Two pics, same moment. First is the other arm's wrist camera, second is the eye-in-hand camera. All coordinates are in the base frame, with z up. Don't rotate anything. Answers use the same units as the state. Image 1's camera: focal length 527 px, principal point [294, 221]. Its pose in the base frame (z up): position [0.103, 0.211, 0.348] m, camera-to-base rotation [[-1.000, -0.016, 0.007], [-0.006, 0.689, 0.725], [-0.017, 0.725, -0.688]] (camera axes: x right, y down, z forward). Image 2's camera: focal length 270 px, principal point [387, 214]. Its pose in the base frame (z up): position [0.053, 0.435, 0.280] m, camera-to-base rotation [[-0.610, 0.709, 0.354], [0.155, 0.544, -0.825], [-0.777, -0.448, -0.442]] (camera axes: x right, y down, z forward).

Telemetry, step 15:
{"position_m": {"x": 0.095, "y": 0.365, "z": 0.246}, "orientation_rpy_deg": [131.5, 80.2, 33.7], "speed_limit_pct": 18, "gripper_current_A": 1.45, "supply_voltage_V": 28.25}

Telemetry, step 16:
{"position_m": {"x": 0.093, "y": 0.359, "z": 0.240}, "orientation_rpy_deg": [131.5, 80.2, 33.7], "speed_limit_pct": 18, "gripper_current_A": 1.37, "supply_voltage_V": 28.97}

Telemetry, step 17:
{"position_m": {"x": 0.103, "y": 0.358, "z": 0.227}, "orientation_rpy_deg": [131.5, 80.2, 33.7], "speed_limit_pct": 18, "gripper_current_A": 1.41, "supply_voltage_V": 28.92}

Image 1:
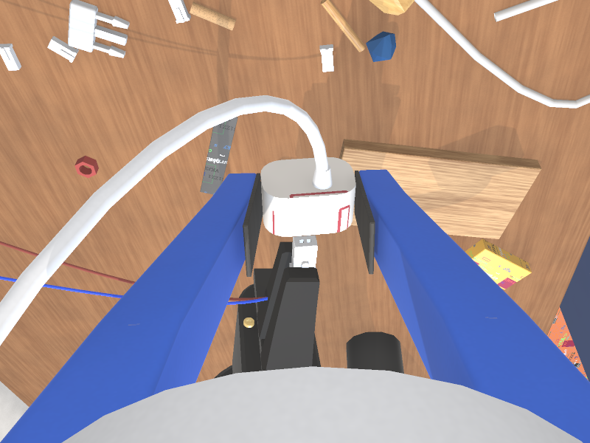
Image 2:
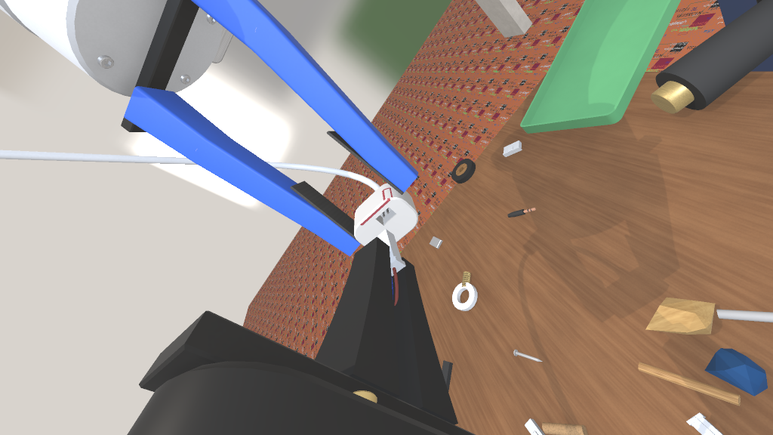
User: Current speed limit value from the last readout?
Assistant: 18%

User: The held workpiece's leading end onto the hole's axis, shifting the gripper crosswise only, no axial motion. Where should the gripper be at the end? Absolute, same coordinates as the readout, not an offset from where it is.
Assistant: {"x": 0.098, "y": 0.358, "z": 0.228}

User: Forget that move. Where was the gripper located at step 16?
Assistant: {"x": 0.093, "y": 0.359, "z": 0.240}
